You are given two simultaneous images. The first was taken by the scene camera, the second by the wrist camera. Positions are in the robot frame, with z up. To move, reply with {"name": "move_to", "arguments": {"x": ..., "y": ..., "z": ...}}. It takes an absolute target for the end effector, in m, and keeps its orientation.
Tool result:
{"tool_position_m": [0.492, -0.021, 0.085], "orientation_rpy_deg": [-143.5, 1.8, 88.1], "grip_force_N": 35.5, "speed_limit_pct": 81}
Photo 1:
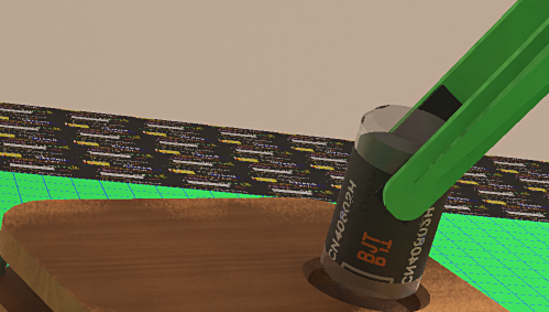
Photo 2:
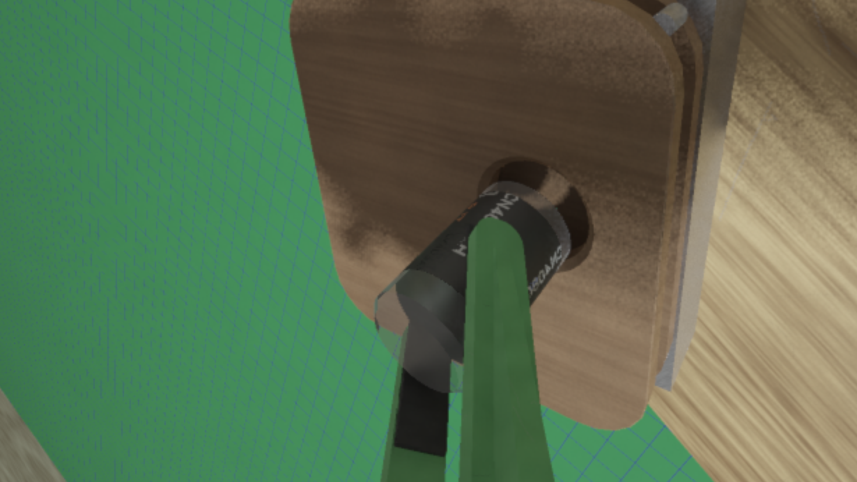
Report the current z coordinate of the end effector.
0.085
